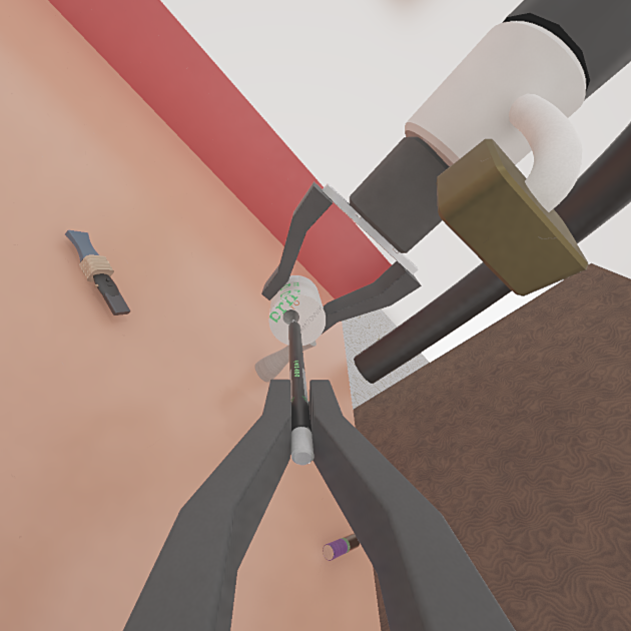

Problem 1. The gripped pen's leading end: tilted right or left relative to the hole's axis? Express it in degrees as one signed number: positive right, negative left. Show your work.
Leading end at (294, 320)
50 mm back along its center line: (296, 358)
If it were straight, that would be at (296, 358)
The difference has a component of 0.4 px left
At about 1.91 px/mm, that's 0.4 / 1.91 = 0.2 mm
Its tail end leans asin(0.2 / 50) = 0° that way
So: 0
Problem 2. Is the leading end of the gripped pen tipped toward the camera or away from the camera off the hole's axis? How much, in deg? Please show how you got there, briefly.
If it were straight, the gripped pen would be seen about 24° from end-on
It's seen about 24° from end-on
Its tail end leans 24 - 24 = 0°
So: 0 degrees
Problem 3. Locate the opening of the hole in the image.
(291, 317)
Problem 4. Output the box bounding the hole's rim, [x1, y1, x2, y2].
[282, 309, 299, 324]
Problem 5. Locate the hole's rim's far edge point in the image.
(291, 324)
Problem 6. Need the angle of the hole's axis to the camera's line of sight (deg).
23 degrees
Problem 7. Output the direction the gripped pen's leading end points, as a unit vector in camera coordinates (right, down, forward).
[0.01, -0.34, 0.94]
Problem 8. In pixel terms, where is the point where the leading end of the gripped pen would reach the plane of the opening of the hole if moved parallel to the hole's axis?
(293, 317)
